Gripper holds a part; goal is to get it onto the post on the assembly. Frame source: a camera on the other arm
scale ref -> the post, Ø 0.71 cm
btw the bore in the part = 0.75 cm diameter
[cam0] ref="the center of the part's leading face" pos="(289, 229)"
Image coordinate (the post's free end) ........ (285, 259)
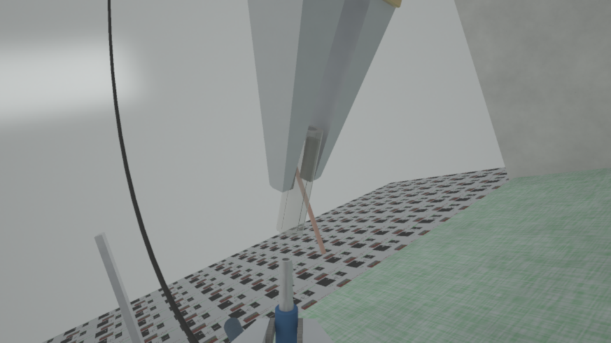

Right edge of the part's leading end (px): (303, 230)
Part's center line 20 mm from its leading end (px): (296, 190)
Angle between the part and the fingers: 0 deg
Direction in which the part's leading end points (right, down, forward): [-0.17, 0.92, 0.34]
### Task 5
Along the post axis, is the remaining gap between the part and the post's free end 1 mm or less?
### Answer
No
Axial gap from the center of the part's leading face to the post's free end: 13.4 mm
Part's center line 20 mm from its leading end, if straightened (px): (289, 186)
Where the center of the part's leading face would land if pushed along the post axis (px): (290, 256)
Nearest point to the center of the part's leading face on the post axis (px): (285, 231)
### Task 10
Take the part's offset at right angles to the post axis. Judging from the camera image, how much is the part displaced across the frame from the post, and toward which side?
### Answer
1.9 mm toward the right
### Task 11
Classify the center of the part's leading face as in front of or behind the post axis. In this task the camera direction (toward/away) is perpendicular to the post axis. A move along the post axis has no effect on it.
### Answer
Behind
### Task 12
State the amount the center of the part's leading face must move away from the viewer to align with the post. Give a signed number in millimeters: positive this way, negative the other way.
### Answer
-2.6
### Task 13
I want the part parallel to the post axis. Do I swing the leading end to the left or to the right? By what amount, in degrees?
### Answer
9 deg right
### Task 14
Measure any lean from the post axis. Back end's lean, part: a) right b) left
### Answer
a
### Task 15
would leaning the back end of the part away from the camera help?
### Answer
yes
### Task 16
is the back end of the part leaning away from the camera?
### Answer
no
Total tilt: 17 deg
